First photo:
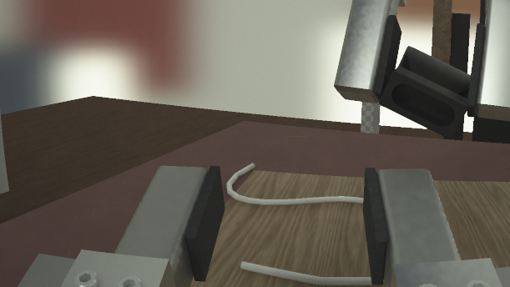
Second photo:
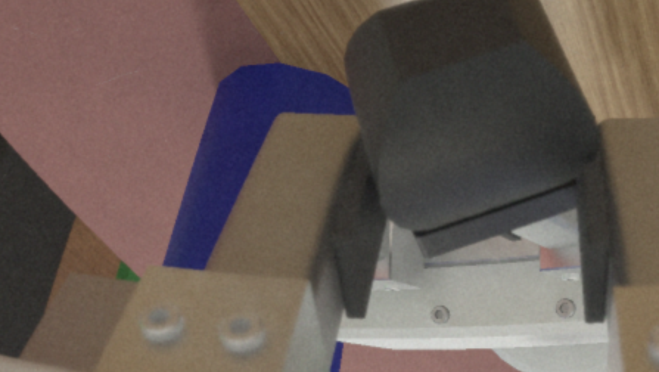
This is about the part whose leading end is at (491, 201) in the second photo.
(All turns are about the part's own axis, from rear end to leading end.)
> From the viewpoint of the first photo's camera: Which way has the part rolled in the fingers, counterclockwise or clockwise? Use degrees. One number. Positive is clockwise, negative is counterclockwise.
20
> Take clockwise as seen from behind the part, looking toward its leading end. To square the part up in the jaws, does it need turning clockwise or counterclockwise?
Clockwise
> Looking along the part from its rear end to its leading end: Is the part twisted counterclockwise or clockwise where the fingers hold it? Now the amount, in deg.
Counterclockwise, 20°
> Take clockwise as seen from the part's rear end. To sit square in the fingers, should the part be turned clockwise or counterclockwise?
Clockwise
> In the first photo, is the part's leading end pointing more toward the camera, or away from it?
Toward
